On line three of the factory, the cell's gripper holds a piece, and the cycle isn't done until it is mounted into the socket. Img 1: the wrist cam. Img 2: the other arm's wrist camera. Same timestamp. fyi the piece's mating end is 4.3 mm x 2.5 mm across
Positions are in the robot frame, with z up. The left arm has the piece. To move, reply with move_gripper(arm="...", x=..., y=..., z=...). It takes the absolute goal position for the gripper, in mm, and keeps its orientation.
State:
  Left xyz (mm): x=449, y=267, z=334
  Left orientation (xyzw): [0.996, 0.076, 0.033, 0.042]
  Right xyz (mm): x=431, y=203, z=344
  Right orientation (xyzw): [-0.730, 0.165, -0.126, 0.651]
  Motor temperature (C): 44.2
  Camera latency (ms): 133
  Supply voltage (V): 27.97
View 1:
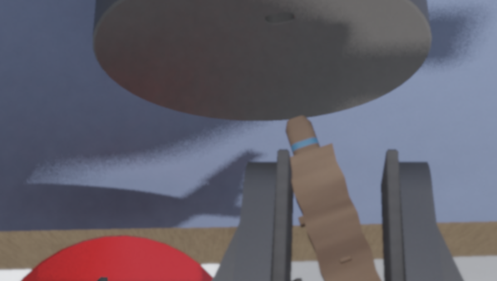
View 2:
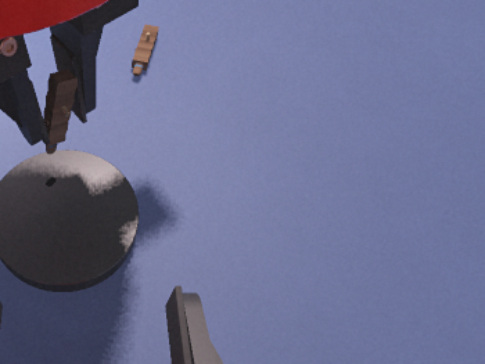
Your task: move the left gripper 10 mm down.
move_gripper(arm="left", x=449, y=267, z=324)
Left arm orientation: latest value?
[0.996, 0.076, 0.033, 0.042]
